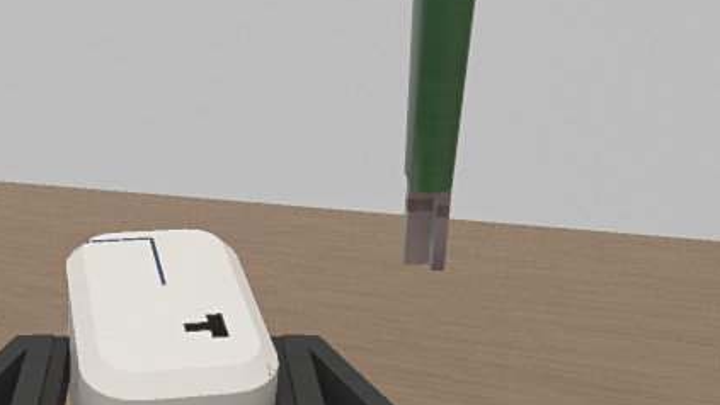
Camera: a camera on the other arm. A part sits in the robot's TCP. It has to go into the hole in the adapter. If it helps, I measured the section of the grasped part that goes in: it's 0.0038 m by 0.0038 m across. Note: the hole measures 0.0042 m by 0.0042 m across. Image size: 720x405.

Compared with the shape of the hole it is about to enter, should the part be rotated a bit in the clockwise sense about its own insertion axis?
No
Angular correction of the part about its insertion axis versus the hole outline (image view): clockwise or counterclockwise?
counterclockwise
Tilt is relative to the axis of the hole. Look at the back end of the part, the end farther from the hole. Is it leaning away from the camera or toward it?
Toward it
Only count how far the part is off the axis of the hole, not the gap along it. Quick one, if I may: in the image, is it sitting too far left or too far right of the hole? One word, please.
right
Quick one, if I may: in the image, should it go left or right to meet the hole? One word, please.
left
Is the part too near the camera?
No
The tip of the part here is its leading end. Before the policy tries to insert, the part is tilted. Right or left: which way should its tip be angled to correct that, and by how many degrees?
Left, 2 degrees
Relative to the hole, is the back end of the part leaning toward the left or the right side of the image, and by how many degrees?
Toward the left side, 2 degrees
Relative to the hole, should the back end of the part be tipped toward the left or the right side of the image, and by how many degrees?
Toward the right side, 2 degrees
